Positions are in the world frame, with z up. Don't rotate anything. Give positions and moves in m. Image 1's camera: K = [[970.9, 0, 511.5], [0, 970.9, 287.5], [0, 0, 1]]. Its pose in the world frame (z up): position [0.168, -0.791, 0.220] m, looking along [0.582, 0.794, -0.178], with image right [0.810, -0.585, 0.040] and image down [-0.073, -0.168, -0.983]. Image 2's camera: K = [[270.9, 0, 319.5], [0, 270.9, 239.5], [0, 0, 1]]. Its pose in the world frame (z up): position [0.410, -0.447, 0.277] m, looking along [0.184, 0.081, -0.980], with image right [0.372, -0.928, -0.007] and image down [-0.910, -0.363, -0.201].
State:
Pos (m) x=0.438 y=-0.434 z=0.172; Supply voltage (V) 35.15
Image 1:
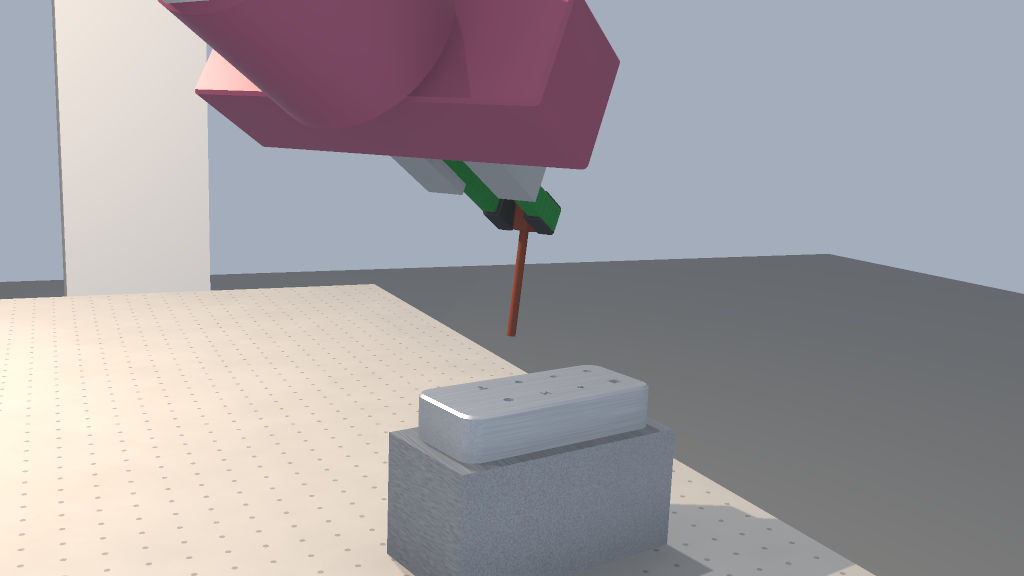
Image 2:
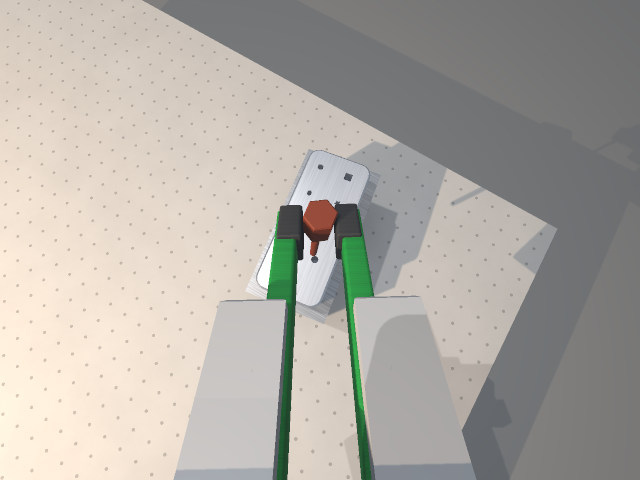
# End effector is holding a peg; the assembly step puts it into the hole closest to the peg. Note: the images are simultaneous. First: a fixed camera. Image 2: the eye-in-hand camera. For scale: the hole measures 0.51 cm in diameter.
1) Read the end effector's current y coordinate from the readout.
-0.434 m
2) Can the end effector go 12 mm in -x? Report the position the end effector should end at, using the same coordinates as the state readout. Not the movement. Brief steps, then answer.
Now at x=0.438 y=-0.434 z=0.172
Move by x=-0.012 y=0.000 z=0.000
x: 0.438 - 0.012 = 0.426
y: -0.434 + 0.000 = -0.434
z: 0.172 + 0.000 = 0.172
Answer: x=0.426 y=-0.434 z=0.172
